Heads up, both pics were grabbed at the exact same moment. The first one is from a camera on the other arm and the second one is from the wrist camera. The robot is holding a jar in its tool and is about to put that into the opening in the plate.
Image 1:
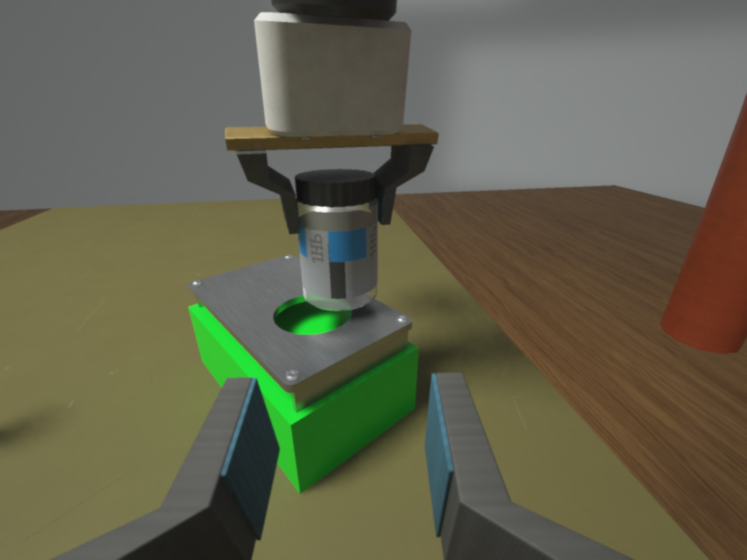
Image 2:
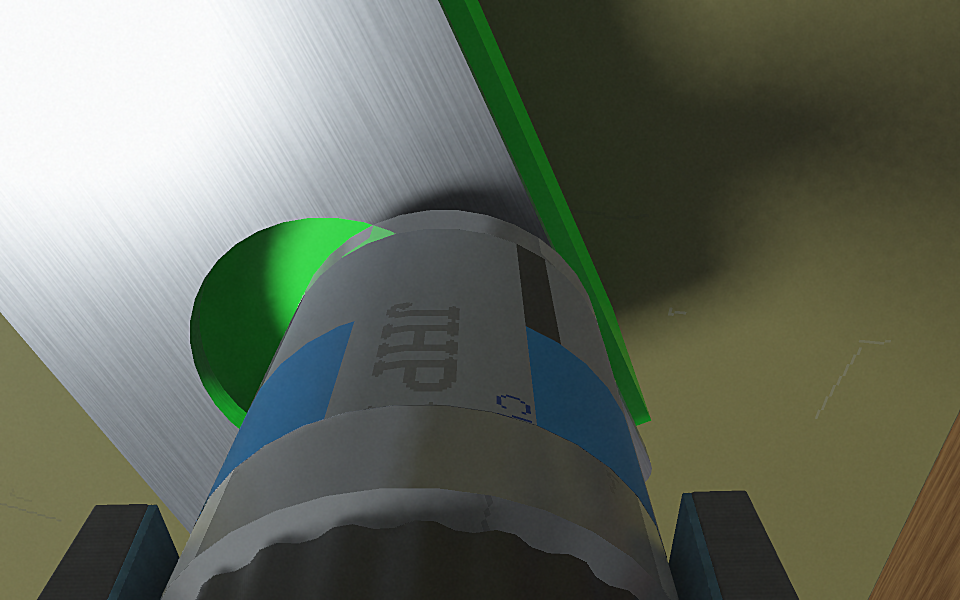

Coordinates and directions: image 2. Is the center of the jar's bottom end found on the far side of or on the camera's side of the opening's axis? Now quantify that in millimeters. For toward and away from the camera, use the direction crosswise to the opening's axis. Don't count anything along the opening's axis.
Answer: 9.4 mm to the camera's side
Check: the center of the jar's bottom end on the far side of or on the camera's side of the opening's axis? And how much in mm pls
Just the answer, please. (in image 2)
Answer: 9.4 mm to the camera's side
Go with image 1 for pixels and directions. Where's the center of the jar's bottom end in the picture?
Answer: [340, 294]
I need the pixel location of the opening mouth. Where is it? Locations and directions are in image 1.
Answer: [313, 312]
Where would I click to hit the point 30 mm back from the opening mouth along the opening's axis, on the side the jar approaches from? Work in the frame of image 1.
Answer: [309, 266]
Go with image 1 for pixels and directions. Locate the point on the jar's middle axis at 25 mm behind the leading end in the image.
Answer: [339, 256]
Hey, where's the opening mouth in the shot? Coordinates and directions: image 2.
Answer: [336, 353]
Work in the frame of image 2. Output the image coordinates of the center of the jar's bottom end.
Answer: [447, 346]
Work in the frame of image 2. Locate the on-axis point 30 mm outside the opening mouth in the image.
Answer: [296, 474]
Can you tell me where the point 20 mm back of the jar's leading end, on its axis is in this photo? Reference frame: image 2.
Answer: [441, 425]
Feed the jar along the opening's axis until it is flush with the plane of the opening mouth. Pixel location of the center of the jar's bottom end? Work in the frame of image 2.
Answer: [449, 324]
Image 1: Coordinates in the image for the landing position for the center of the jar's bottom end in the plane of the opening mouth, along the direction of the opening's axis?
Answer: [341, 303]
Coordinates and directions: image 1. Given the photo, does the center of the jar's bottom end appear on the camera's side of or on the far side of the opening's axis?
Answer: Far side
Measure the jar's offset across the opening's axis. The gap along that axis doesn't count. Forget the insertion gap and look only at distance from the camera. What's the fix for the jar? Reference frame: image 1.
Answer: Move it toward the camera.
